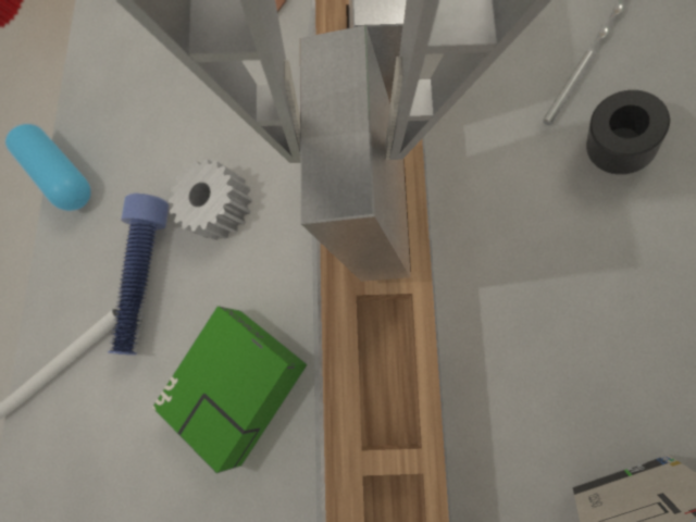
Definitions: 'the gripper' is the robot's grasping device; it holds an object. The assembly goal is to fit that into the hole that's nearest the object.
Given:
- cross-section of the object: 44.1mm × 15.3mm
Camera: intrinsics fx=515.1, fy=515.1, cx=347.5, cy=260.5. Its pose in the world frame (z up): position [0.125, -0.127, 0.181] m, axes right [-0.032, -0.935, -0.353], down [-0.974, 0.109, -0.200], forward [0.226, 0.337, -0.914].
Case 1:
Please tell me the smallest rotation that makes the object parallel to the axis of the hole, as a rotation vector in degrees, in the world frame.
[13, -1, -1]
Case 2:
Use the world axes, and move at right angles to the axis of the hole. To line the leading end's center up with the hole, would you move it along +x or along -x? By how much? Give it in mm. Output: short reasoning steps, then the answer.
Move right ≈ -1.3 mm, along [-0.20, -0.92, -0.34]
Move to the far side ≈ 4.5 mm, along [0.98, -0.18, -0.07]
x: -1.3 × -0.2 + 4.5 × 0.98 = 4.7 mm
=> +x, 4.7 mm
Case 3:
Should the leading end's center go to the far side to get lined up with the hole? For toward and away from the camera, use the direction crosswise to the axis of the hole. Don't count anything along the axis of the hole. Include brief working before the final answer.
Leading end at (382,212), hole at (379,203)
Gap along the axis ≈ 5.3 mm
Pushed straight in, it lands at (381,217)
Its miss has a component of 13.1 px to the near side
Scale that way ≈ 2.89 px/mm
Offset = 13.1 / 2.89 = 4.5 mm
=> yes
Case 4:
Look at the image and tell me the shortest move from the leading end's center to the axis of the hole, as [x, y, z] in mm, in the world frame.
[4.7, 0.4, 0.1]
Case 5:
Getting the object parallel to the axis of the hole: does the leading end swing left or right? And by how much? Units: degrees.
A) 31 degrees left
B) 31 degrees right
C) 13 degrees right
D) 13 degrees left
D
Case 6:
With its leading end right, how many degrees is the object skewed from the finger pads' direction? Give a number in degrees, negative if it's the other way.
13
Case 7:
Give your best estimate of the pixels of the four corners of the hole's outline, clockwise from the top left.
(350,139), (403,137), (411,271), (355,273)
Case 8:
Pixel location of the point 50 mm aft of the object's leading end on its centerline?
(344,140)
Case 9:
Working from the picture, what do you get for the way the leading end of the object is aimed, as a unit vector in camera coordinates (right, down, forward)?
[0.24, 0.24, 0.94]
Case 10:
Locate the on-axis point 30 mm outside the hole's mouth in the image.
(385,167)
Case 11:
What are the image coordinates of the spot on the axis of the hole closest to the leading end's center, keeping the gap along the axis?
(380,198)
